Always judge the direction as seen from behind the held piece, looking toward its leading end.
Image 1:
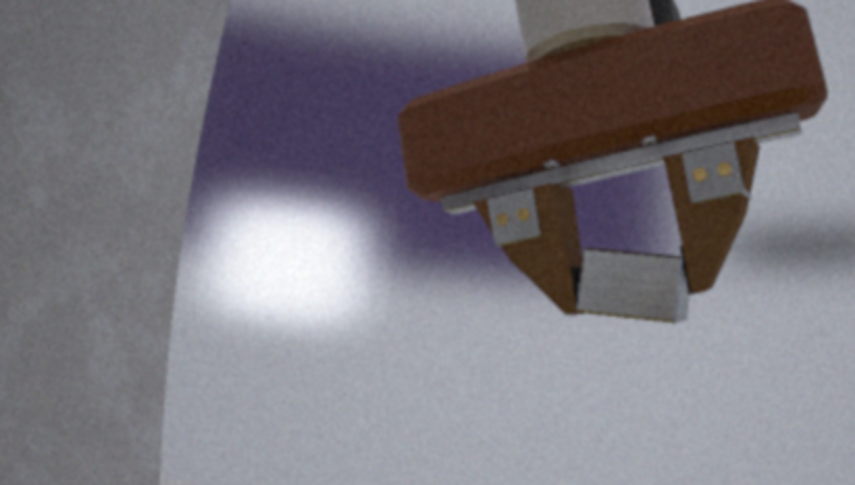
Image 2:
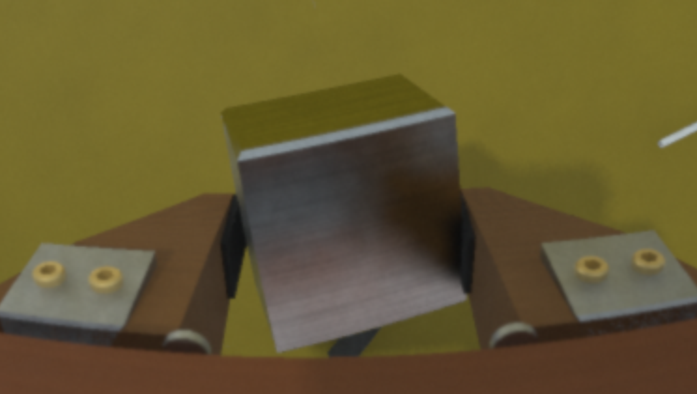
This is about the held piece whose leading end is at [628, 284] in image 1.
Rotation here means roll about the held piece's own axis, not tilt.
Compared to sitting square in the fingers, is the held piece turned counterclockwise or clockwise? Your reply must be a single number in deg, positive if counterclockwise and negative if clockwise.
16
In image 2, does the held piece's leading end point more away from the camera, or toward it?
Away
